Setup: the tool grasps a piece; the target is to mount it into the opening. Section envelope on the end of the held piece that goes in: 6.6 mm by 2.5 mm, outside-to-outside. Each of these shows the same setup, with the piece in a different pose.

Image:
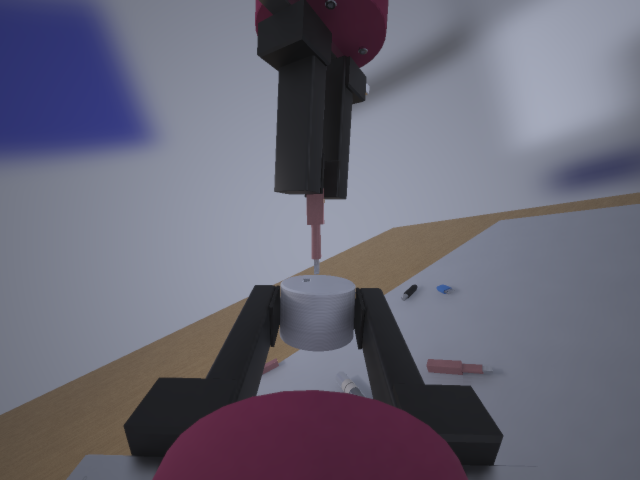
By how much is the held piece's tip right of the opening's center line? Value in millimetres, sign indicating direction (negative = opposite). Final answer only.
+5.5
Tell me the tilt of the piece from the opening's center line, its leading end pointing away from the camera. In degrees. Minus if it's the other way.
+1
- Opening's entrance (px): x=306, y=280
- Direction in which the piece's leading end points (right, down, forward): [0.02, 0.99, 0.11]

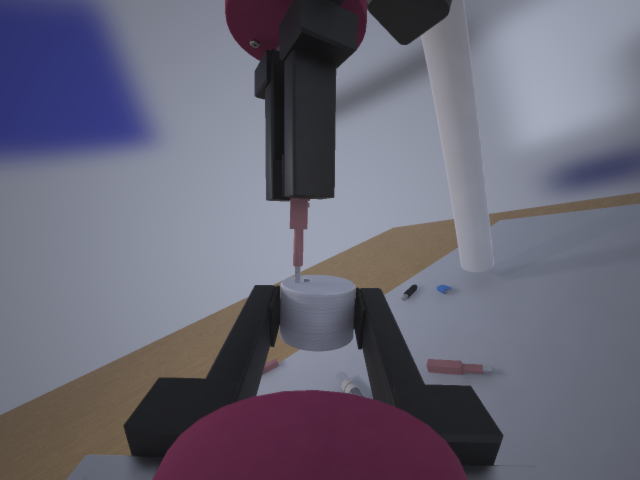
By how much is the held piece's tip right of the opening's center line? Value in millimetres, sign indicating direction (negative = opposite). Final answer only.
-4.8
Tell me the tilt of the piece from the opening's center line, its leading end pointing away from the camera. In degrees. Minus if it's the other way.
-3
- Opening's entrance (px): x=306, y=280
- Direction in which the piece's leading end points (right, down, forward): [-0.03, 1.00, 0.04]
